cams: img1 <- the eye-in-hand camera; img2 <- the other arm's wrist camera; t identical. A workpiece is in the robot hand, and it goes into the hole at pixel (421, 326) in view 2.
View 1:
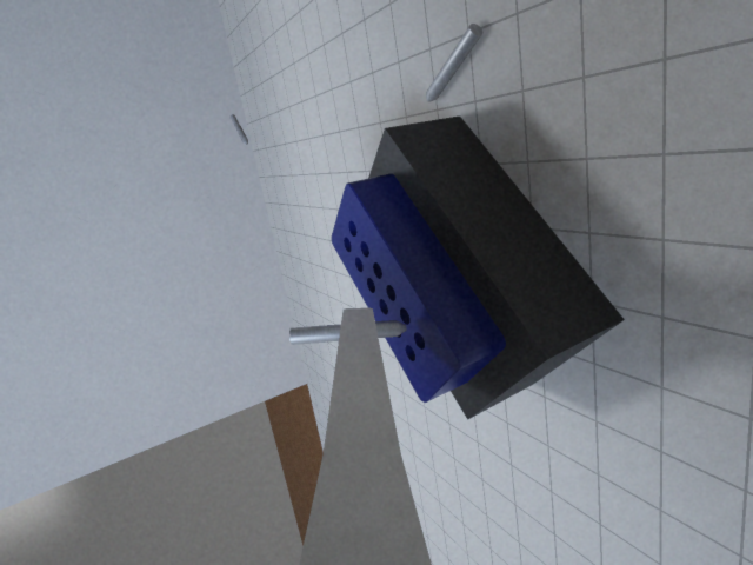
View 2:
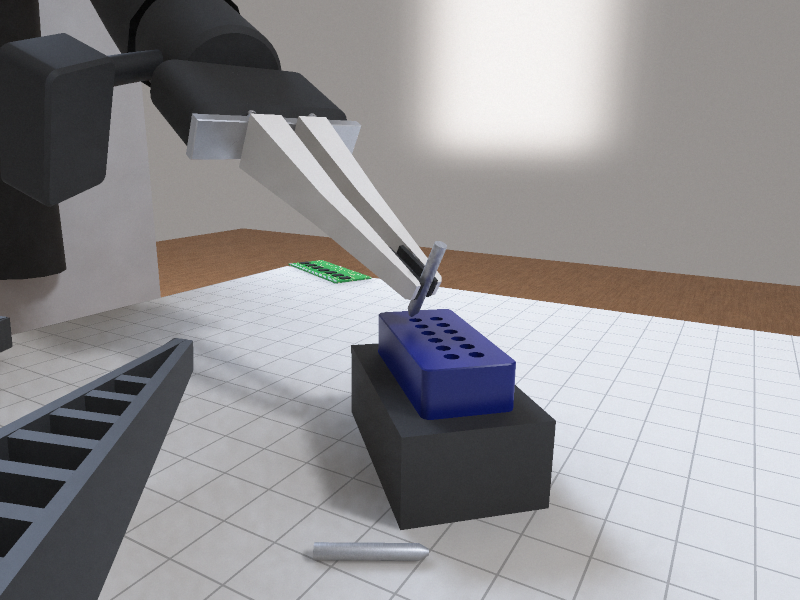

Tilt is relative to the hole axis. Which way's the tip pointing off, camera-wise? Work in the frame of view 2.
Away from the camera.
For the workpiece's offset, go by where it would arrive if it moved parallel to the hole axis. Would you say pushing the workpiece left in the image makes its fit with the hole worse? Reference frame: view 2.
Yes
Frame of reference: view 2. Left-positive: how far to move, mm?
-4 mm
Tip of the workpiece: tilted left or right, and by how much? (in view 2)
Left by 18°
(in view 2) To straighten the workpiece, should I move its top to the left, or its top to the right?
Top to the left
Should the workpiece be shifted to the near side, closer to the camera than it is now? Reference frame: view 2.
Yes
